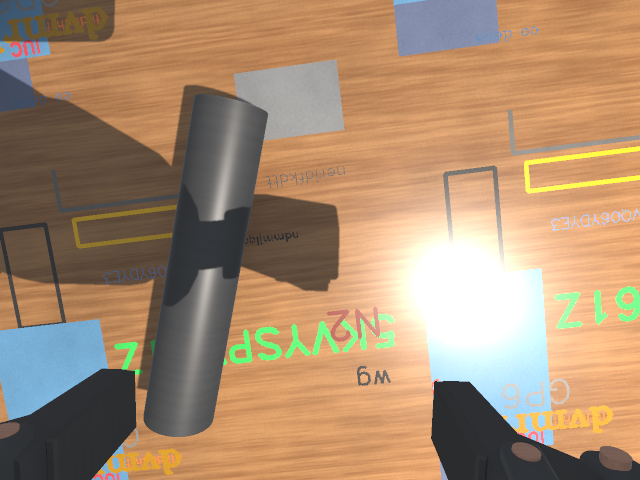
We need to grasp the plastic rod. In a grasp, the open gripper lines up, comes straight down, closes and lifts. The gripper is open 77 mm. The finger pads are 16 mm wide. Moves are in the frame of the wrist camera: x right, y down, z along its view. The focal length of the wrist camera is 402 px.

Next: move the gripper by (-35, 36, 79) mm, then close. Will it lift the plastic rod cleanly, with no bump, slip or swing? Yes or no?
Yes
